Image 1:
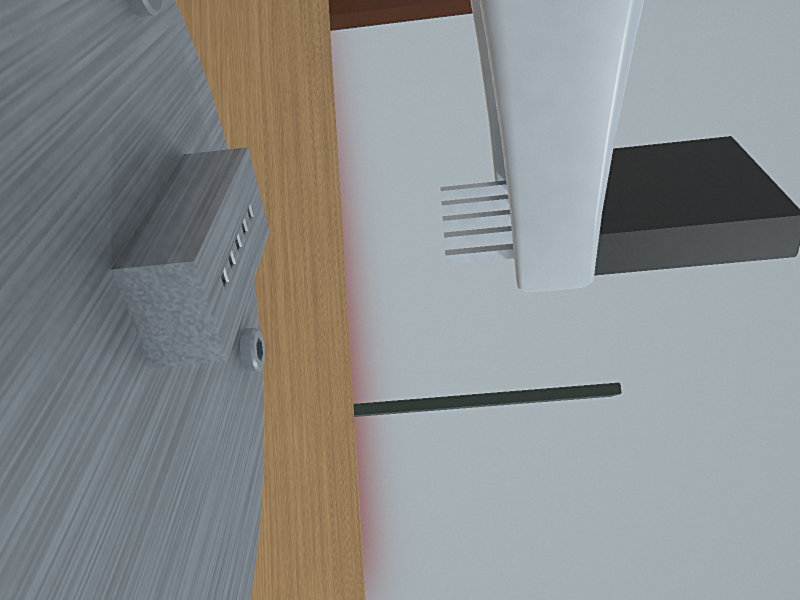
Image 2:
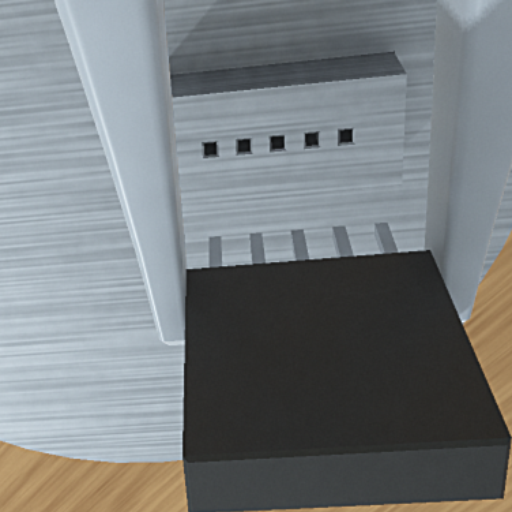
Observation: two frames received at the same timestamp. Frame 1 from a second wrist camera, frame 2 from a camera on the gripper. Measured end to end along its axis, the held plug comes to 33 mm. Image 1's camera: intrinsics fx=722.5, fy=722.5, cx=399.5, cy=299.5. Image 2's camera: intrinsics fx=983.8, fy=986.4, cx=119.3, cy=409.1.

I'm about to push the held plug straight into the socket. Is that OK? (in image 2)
Yes. It's lined up and straight, so push it straight in.
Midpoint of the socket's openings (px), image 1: (238, 244)
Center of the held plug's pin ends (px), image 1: (443, 222)
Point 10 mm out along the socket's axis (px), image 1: (329, 235)
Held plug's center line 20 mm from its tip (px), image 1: (634, 203)
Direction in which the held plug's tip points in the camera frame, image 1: [-0.99, 0.09, 0.08]
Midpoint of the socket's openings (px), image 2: (278, 143)
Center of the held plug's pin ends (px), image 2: (297, 235)
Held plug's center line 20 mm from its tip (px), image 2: (321, 360)
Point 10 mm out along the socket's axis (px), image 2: (285, 180)
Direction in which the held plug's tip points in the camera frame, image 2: [0.06, -0.58, 0.82]
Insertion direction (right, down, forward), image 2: [0.06, -0.58, 0.82]
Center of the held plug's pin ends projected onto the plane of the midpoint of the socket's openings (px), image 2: (279, 142)
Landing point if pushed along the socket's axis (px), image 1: (238, 243)
